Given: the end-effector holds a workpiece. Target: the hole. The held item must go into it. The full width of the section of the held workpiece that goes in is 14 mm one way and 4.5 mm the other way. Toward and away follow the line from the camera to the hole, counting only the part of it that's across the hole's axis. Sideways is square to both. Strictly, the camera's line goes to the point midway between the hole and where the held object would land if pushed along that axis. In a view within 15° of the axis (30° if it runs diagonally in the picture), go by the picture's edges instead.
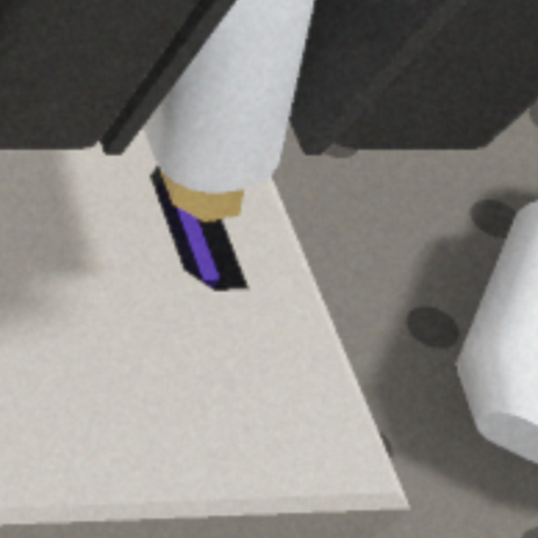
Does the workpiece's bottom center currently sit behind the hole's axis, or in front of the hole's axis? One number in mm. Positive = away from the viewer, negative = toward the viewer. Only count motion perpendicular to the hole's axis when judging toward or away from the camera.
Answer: 0.5

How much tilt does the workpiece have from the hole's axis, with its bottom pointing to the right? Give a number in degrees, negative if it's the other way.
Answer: 11

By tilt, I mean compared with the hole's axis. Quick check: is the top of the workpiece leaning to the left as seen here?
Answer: Yes.

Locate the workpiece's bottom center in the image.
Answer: [183, 154]

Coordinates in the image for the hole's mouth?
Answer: [194, 220]

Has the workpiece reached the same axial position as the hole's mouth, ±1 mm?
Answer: No

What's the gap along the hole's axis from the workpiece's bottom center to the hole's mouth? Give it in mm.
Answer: 7.2 mm

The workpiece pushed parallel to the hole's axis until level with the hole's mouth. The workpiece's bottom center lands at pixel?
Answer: [158, 198]

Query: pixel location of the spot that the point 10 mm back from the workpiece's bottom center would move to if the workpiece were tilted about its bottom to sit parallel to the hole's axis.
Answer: [221, 86]
